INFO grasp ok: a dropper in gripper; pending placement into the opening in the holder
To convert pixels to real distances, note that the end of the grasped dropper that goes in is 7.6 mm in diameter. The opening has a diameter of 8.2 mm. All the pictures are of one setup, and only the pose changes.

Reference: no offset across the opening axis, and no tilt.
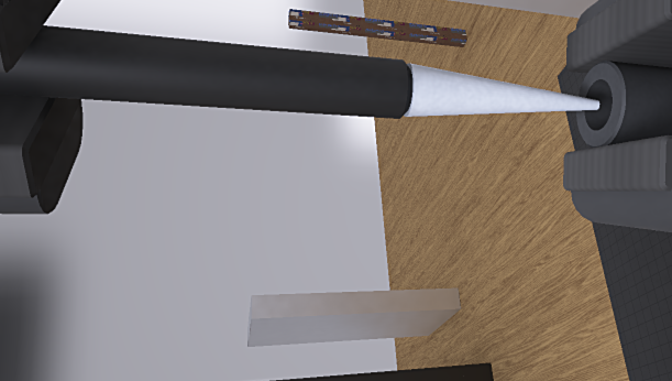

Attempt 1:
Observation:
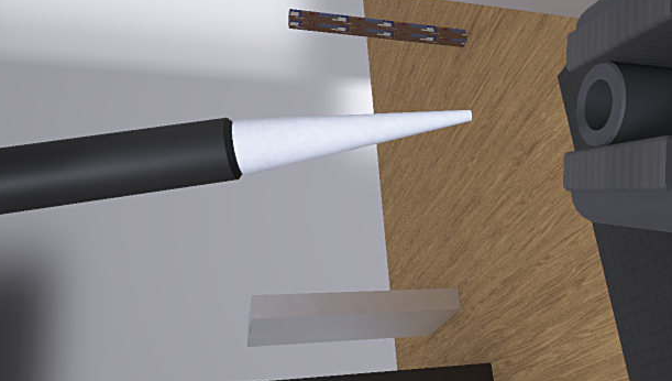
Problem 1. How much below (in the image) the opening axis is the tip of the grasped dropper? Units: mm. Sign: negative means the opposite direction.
2.9
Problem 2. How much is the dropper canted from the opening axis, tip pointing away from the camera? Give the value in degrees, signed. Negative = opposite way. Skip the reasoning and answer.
-10.4
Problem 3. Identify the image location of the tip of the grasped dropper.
[470, 115]

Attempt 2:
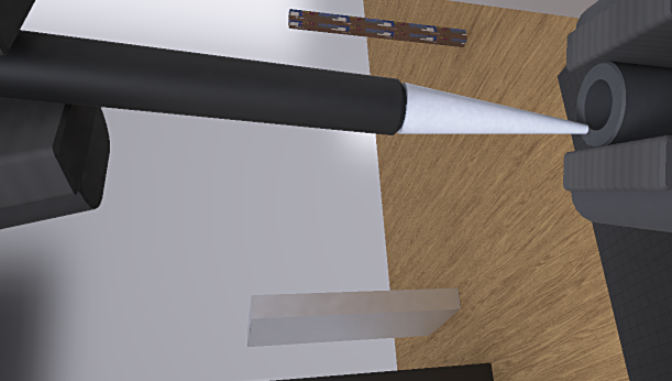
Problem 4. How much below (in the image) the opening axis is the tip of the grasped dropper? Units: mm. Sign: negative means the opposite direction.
4.0
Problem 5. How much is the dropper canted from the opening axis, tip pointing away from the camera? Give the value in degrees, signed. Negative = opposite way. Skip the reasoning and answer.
-0.6
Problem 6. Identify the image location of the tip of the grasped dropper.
[585, 129]

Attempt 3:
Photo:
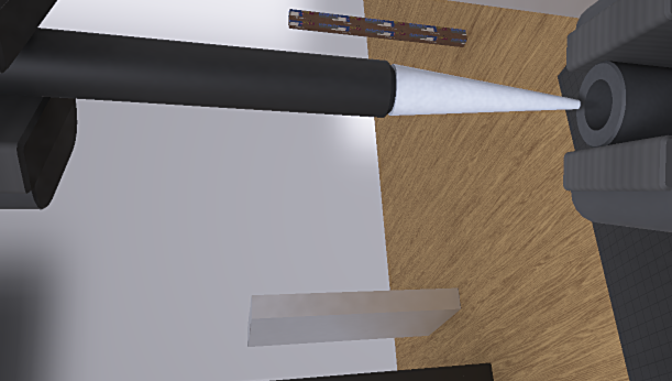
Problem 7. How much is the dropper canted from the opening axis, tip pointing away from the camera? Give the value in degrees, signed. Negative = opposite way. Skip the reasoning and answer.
-0.1
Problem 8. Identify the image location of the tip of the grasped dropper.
[577, 104]

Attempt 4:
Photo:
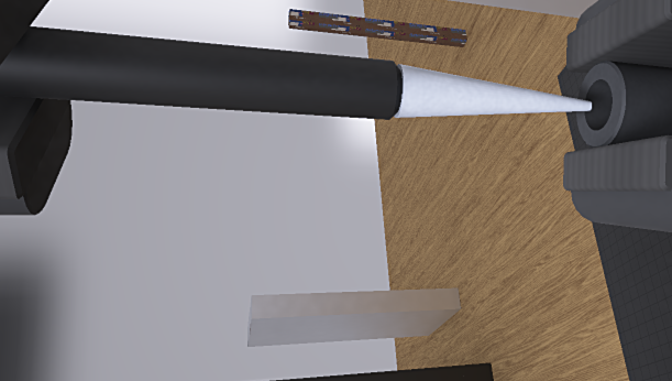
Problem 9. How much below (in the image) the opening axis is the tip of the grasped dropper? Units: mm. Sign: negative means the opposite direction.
0.3
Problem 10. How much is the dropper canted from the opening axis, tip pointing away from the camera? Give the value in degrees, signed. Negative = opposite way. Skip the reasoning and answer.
-0.3
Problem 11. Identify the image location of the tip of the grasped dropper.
[589, 106]
